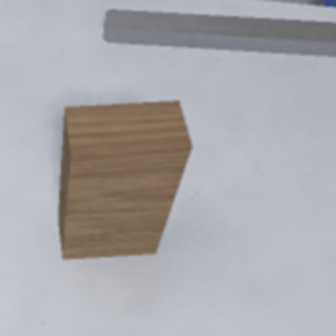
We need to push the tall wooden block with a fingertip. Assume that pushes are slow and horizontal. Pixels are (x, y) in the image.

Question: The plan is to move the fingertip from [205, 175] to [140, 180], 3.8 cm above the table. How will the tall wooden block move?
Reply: It slides, and turns counterclockwise by about 20° (seen from above).
